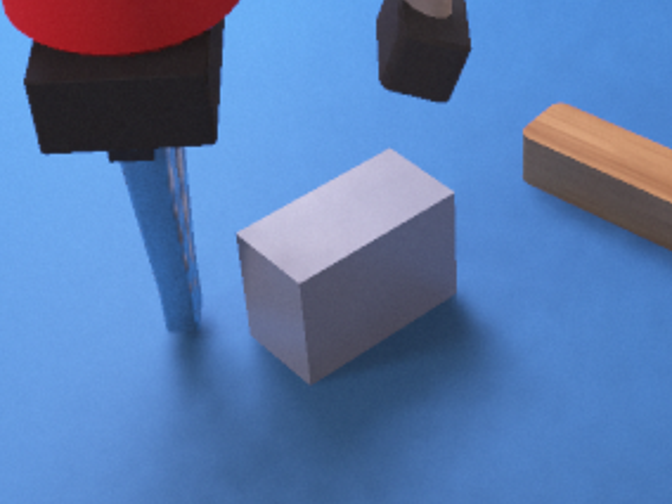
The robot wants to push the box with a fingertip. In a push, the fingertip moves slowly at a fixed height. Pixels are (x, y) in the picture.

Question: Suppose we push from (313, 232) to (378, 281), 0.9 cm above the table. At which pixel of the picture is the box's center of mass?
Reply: (351, 264)

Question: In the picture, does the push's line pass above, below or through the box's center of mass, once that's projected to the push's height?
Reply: Above it

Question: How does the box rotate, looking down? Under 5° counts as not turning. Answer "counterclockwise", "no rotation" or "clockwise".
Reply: clockwise
